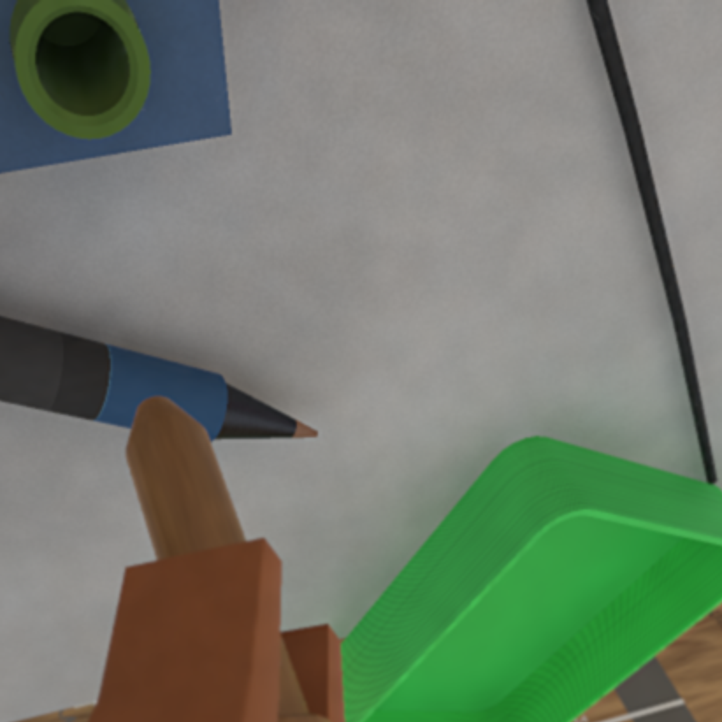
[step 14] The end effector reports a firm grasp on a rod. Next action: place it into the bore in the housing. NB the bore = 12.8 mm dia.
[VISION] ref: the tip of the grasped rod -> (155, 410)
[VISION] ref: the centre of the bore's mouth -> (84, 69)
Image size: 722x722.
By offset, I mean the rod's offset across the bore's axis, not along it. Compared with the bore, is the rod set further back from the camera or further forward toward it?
Further back
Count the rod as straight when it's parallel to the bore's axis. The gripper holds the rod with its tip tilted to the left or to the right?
The tip is tilted to the left.
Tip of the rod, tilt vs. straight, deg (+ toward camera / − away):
7.6°
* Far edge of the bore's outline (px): (97, 118)
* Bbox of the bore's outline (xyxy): [36, 14, 131, 119]
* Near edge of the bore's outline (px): (69, 15)
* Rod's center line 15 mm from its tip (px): (182, 491)
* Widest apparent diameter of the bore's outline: 107 px
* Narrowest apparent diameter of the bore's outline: 92 px
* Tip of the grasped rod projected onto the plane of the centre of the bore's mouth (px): (116, 267)
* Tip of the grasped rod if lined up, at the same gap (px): (126, 206)
